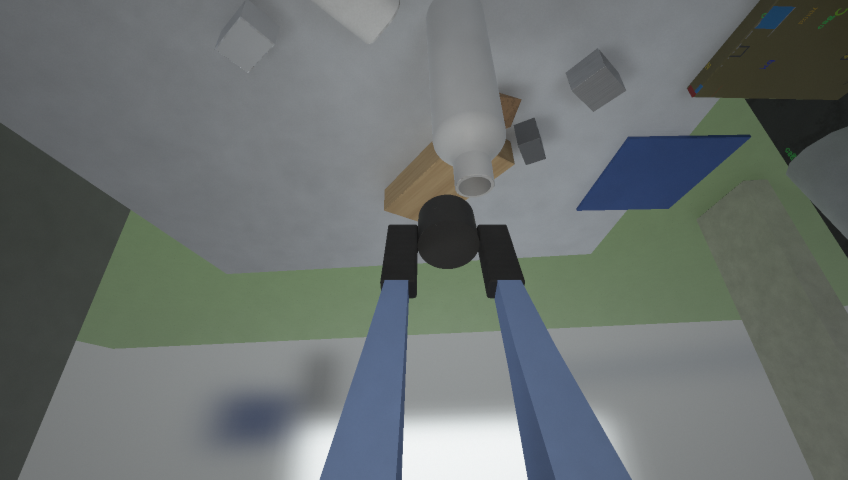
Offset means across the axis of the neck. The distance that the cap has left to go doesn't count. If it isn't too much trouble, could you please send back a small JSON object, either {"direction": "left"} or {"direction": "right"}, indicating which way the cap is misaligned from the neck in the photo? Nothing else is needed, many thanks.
{"direction": "left"}
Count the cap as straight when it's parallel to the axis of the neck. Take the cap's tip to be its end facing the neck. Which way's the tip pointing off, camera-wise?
Away from the camera.
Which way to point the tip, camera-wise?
Toward the camera.
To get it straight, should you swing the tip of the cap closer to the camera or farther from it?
closer
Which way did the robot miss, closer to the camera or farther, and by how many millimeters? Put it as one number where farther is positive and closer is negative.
-3.1 mm
